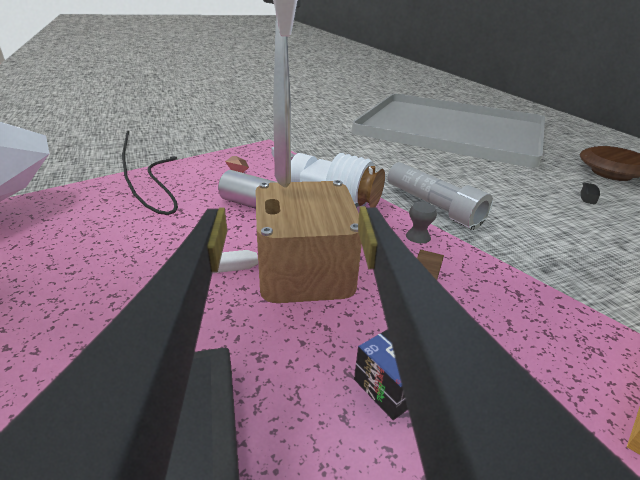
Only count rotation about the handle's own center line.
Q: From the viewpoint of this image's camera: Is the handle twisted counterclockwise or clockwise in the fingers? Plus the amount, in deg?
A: 28° counterclockwise
